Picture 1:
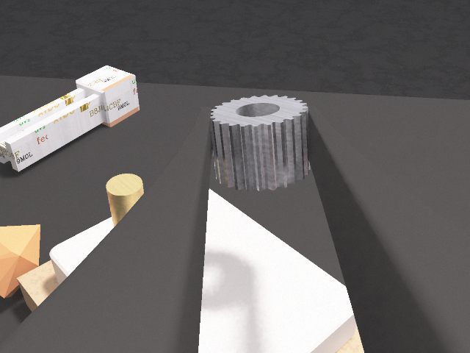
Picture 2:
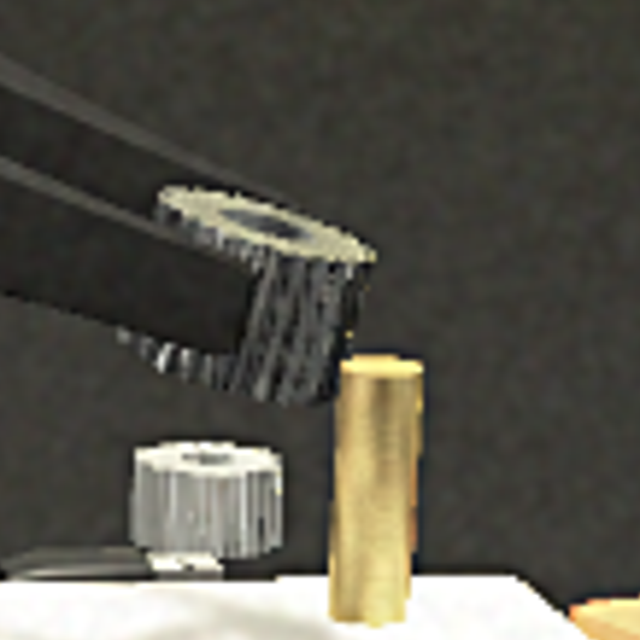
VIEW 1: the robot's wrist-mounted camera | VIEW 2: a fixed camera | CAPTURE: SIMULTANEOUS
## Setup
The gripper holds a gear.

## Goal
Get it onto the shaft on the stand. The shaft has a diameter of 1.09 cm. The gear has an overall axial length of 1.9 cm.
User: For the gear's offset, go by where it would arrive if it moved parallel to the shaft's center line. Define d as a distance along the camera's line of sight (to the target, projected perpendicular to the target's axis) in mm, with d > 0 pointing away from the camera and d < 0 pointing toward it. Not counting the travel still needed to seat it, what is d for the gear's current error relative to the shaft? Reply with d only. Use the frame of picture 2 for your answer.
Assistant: -36
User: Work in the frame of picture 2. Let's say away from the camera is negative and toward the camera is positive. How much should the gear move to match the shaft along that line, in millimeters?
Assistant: -36 mm
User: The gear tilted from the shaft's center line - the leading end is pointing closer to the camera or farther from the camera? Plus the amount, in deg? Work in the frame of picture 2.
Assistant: 1° farther
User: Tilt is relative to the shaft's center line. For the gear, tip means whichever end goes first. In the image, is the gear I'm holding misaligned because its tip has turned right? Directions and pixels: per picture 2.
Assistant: No
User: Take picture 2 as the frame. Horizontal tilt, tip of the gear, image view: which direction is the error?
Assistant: Left
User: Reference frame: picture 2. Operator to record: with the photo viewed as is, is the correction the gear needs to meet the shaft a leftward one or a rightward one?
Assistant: Rightward
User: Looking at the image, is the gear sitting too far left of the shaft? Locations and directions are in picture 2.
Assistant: Yes
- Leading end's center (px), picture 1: (262, 170)
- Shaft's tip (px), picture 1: (124, 184)
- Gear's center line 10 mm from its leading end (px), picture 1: (259, 138)
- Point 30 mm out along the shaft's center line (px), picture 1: (109, 96)
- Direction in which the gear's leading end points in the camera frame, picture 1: [0.09, 0.90, 0.42]
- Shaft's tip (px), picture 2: (382, 366)
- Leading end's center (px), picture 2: (224, 366)
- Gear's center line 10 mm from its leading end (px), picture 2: (247, 290)
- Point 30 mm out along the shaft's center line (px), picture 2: (395, 139)
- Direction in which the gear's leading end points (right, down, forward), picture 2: [-0.28, 0.90, 0.33]
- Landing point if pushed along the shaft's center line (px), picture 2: (222, 419)
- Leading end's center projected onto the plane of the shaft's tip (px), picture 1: (261, 188)
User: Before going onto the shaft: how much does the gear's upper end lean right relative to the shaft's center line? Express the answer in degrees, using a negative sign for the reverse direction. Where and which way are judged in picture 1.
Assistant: -4
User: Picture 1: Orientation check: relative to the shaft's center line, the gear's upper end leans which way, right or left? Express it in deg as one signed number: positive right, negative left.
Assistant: -4
